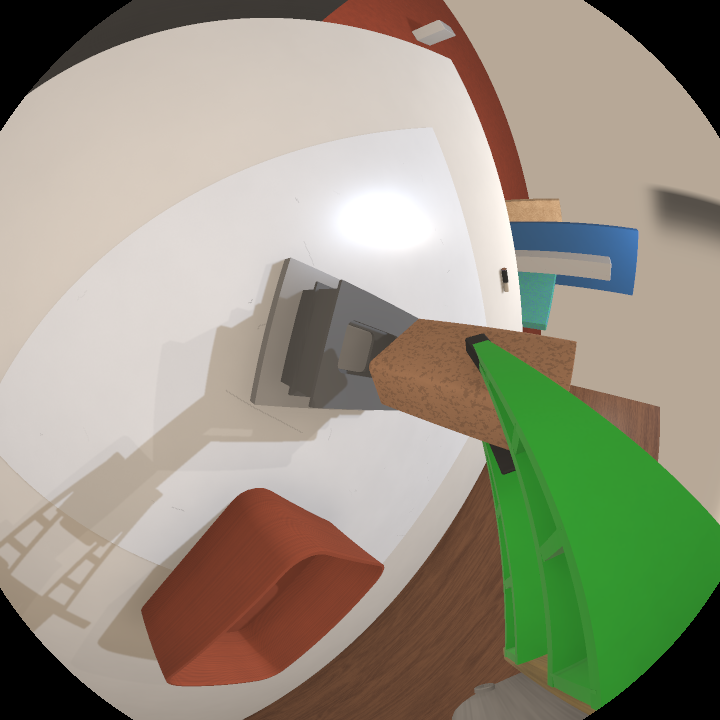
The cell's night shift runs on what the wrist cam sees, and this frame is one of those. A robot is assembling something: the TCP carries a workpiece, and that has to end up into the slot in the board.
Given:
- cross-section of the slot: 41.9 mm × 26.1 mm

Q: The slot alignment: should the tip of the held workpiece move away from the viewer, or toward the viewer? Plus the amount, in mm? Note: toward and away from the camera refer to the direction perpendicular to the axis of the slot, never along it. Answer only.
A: away, 8.5 mm

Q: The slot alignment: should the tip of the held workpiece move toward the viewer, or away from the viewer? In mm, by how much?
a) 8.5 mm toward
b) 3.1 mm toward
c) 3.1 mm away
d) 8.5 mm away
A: d

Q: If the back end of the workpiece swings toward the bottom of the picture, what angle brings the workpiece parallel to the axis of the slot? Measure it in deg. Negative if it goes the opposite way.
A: 0

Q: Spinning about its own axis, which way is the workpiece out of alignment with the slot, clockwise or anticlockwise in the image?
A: It's out anticlockwise.

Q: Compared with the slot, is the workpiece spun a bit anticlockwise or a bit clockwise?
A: anticlockwise
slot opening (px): [371, 353]
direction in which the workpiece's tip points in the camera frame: [-0.68, -0.18, 0.71]
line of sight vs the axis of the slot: 48 degrees
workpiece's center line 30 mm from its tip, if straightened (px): [465, 374]
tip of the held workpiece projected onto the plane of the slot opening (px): [360, 350]
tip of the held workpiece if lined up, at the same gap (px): [413, 362]
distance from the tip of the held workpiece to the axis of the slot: 8.5 mm
